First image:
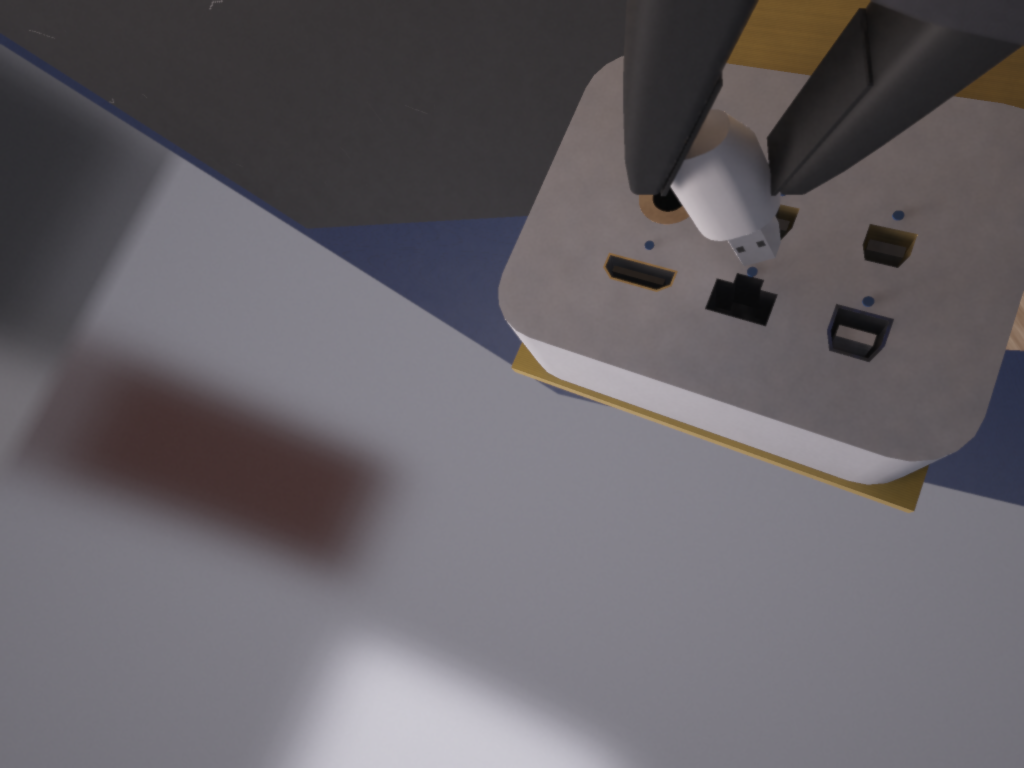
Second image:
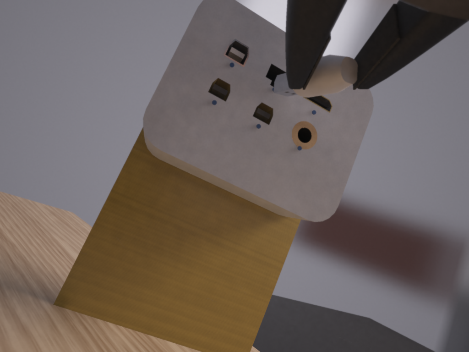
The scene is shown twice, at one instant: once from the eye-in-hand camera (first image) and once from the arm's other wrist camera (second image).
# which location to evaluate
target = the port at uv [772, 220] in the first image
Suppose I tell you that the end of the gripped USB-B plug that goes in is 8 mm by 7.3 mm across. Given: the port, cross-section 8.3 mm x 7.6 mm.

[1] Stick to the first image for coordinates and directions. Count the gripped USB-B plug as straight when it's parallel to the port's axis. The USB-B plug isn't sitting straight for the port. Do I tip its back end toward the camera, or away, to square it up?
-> Toward
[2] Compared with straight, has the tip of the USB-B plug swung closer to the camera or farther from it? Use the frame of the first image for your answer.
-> closer
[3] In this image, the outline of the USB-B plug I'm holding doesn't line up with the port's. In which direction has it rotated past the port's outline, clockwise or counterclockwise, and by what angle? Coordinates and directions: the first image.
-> Counterclockwise, 23°.
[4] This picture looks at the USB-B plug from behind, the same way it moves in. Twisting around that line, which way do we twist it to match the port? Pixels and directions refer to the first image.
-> Clockwise.
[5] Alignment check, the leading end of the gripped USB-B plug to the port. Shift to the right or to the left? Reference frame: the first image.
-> Right
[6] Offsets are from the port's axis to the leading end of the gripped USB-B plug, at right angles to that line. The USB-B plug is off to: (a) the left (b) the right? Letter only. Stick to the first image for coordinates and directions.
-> a
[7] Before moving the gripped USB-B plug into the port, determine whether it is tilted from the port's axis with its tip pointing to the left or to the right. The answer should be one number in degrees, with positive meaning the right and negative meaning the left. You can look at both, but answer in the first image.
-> 20
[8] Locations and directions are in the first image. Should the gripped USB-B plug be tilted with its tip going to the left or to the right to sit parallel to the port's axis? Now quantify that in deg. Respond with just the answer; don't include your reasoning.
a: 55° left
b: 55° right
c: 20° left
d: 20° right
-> c
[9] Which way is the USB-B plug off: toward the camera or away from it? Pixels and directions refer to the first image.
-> Toward the camera, 10.3 mm.
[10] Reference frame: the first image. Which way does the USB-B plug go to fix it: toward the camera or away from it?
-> Away from the camera, 10.3 mm.
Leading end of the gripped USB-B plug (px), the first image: x=758, y=246
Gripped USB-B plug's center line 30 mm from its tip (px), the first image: x=702, y=143
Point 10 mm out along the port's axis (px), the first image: x=777, y=193
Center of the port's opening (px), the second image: x=264, y=113
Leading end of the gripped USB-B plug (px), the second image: x=281, y=85
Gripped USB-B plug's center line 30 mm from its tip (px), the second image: x=344, y=71
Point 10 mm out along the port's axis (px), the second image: x=273, y=106
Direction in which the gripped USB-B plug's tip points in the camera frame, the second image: [-0.57, -0.09, 0.82]
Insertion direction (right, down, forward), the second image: [-0.27, 0.05, 0.96]
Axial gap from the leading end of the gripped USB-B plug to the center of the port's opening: 8.2 mm
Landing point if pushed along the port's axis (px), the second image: x=273, y=92
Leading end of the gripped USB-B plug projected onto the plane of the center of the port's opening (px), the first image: x=754, y=265
